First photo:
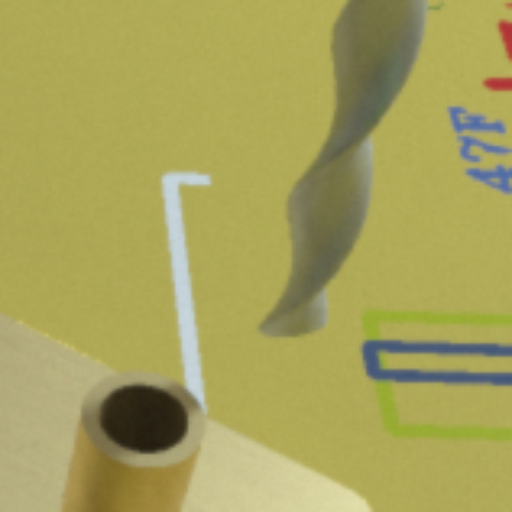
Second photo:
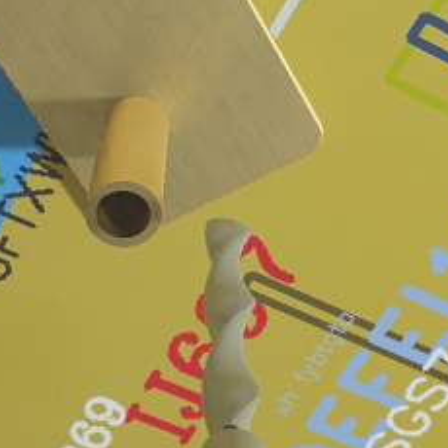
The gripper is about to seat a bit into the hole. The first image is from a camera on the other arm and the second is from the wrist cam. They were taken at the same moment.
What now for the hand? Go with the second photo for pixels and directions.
Swing the bit's tail end 2° farther from the camera, pivoting on its leading end. Move the bit 16 mm left and 2 mm farther from the camera. Then push it straight in.

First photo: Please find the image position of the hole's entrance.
(143, 418)

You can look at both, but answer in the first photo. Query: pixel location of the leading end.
(292, 324)

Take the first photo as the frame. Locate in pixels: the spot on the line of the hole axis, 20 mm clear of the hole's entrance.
(181, 268)

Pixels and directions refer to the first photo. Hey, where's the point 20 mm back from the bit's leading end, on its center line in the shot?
(340, 159)

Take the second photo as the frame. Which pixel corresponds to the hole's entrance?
(123, 214)

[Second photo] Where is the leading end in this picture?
(228, 228)

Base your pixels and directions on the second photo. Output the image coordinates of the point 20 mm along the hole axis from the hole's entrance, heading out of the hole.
(111, 293)

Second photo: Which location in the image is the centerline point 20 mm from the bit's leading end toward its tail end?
(229, 306)

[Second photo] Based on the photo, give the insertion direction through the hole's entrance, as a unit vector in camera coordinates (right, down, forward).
[-0.05, -0.36, 0.93]

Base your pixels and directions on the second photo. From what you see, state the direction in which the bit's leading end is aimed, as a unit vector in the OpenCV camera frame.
[-0.03, -0.32, 0.95]

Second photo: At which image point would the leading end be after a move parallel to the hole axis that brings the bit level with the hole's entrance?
(227, 210)

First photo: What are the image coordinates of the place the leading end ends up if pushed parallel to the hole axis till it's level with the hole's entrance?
(280, 359)
